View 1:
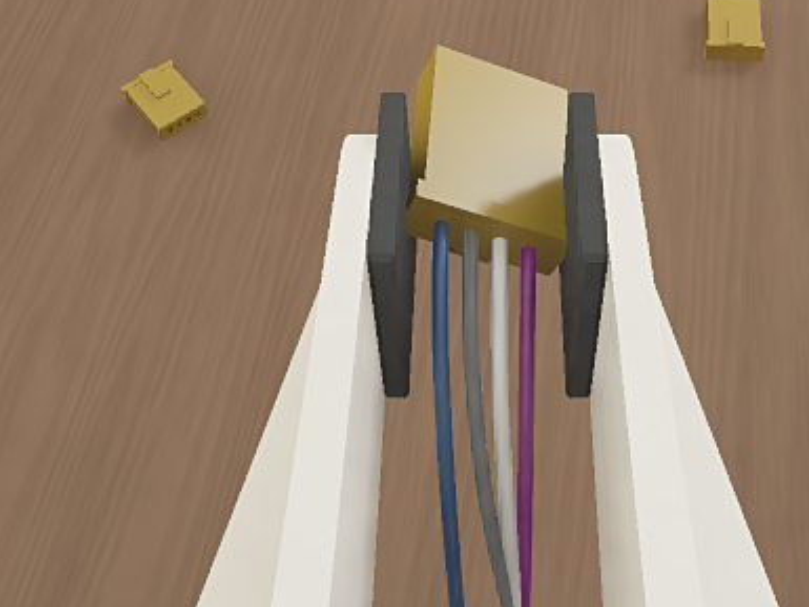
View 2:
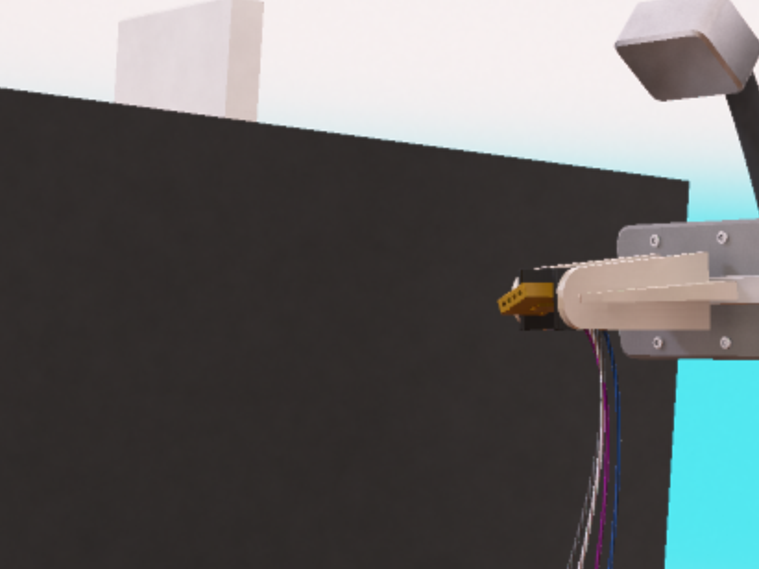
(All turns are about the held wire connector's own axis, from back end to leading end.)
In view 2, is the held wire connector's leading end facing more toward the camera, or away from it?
Toward
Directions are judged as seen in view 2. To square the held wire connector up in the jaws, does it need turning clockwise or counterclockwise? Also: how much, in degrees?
Clockwise, 24 deg
